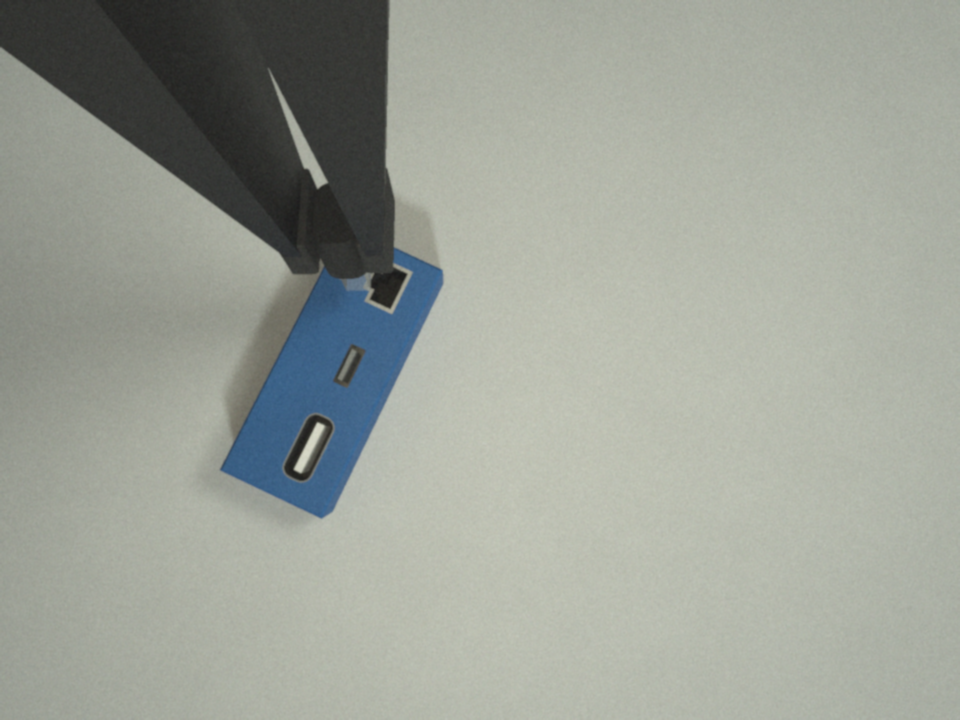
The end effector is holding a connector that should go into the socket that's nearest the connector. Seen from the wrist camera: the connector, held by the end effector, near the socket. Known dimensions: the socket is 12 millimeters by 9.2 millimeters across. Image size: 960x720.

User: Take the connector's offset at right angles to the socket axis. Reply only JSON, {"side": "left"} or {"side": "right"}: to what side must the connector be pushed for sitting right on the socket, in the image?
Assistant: {"side": "right"}

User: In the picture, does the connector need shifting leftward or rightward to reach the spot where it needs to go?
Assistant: It needs shifting rightward.

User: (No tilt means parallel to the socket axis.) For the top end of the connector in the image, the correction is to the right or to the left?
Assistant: right

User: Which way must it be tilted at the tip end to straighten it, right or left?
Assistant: left

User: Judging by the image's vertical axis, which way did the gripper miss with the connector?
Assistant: Up

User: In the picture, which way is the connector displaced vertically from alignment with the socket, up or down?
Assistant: Up

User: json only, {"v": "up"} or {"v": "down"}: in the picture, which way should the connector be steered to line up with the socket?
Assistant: {"v": "down"}

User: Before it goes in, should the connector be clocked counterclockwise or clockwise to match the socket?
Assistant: clockwise

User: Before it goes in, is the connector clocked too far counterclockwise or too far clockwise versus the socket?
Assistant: counterclockwise

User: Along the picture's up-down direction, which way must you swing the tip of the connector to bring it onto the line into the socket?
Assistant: Upward

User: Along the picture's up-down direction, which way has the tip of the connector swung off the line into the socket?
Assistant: Downward
